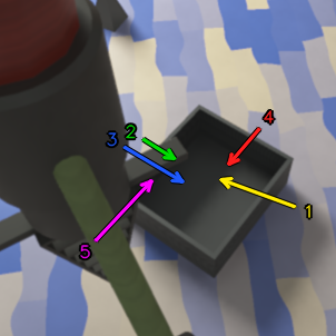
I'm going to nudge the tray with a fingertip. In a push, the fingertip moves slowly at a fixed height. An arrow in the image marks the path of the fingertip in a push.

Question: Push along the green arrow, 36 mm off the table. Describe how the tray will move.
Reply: It slides along with almost no turn.

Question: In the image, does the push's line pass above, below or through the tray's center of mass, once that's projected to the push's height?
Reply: Through it

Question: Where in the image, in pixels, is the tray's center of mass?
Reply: (206, 190)

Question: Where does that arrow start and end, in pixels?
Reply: From (144, 139) to (174, 158)
